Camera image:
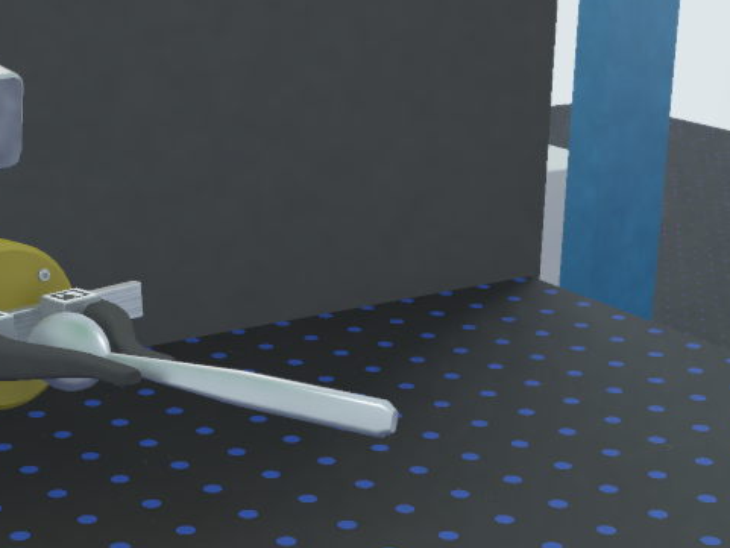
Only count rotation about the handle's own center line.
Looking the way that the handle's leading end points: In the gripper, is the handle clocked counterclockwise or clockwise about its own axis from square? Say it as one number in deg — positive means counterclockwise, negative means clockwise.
19
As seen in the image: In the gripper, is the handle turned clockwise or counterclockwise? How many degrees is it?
clockwise, 19°
